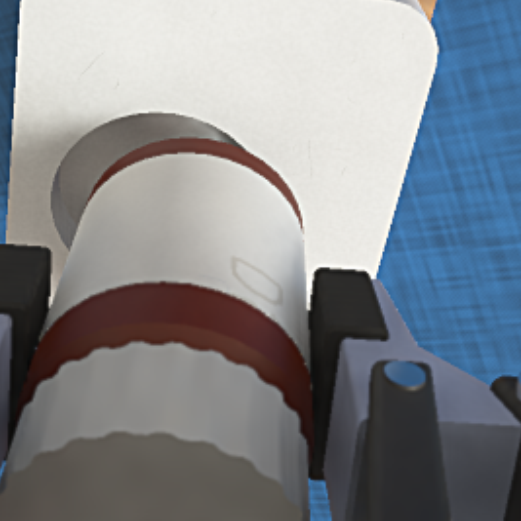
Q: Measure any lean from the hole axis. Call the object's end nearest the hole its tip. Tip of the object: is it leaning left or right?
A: Right.

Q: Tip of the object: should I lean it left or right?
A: Left.

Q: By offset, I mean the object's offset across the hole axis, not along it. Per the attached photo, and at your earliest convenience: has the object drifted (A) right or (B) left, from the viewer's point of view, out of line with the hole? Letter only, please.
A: A

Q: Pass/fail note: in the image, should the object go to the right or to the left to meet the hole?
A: To the left

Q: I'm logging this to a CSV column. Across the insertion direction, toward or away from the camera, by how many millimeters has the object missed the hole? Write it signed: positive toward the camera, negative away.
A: 2.1
